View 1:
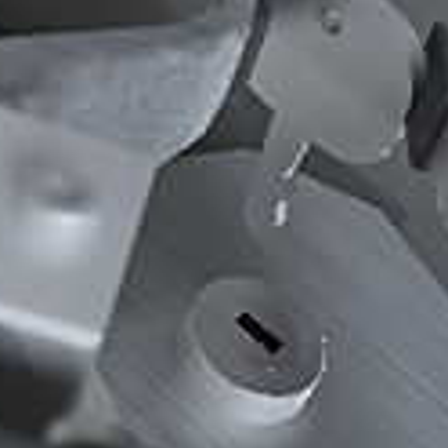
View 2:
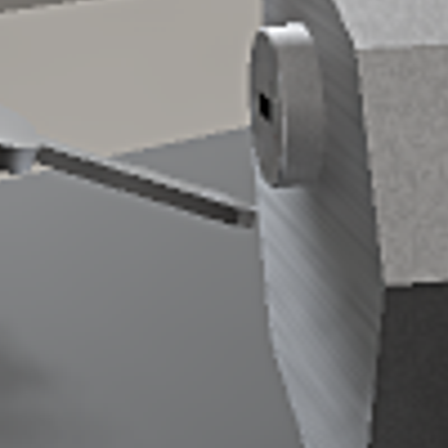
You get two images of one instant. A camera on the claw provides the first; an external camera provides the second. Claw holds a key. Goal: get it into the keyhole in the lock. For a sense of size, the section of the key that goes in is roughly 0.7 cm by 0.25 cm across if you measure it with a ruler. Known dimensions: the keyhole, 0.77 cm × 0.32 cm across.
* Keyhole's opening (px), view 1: (259, 333)
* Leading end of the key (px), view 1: (259, 232)
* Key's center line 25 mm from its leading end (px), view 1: (290, 146)
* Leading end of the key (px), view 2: (253, 217)
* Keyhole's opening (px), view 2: (265, 107)
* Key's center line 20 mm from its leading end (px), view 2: (116, 173)
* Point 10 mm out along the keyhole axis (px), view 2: (195, 111)
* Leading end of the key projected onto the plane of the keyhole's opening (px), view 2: (284, 215)
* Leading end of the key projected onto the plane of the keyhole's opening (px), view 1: (250, 251)
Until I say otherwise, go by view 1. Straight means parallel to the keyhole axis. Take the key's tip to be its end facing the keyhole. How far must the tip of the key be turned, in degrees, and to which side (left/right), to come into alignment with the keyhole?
4 degrees, left
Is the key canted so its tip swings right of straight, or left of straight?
Right
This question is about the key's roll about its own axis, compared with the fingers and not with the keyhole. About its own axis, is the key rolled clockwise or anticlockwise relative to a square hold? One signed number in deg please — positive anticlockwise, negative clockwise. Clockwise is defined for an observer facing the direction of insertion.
-29
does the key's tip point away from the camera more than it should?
yes
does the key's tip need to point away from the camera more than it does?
no
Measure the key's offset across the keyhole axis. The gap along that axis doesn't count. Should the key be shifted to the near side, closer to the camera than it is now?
Yes
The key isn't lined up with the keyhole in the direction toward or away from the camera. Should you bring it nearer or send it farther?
Nearer
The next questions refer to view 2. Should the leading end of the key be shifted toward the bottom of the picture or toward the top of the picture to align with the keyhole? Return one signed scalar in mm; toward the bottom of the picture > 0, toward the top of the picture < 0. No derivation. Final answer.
-14.5
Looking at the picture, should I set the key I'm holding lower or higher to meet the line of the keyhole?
higher
